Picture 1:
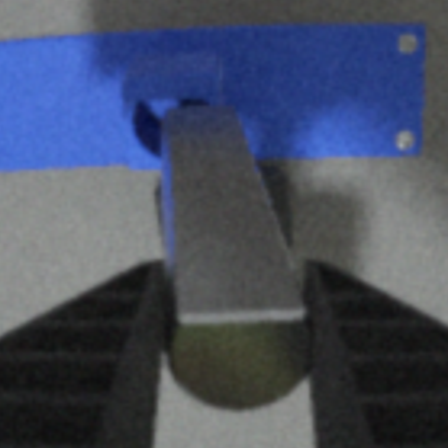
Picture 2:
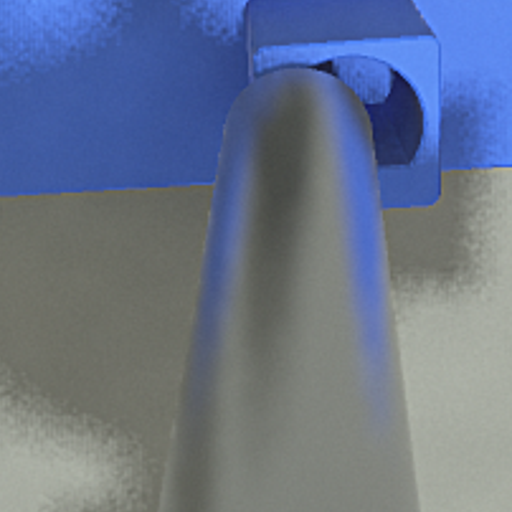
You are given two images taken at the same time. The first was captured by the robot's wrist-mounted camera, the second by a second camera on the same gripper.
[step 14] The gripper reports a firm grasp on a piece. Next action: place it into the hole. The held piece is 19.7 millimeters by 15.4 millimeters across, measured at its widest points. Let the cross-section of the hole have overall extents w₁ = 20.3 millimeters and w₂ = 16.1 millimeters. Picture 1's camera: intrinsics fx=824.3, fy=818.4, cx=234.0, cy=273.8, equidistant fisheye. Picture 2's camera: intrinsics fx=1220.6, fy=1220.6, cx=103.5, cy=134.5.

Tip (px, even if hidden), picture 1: (200, 126)
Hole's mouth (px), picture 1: (172, 122)
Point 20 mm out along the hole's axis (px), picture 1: (166, 146)
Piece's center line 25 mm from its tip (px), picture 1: (205, 156)
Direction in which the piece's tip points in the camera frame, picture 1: [-0.09, -0.43, 0.90]
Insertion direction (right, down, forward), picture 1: [0.00, -0.45, 0.89]
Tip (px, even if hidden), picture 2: (297, 134)
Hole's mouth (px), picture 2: (348, 129)
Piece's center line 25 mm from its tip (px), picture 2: (295, 215)
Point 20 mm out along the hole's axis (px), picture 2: (368, 187)
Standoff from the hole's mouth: 2.6 mm
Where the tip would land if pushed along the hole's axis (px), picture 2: (295, 127)
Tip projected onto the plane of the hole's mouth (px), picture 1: (200, 124)
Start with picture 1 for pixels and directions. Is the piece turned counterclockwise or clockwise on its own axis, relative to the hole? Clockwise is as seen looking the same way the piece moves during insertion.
Clockwise
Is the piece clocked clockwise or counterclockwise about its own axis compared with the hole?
Clockwise
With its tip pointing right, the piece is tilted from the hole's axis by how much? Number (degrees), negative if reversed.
-5
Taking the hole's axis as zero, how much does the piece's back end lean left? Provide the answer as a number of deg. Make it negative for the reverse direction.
-5
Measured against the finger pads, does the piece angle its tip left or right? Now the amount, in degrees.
5 degrees left
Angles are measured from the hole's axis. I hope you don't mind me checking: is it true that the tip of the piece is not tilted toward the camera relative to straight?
Yes
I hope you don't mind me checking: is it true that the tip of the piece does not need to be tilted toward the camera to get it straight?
No
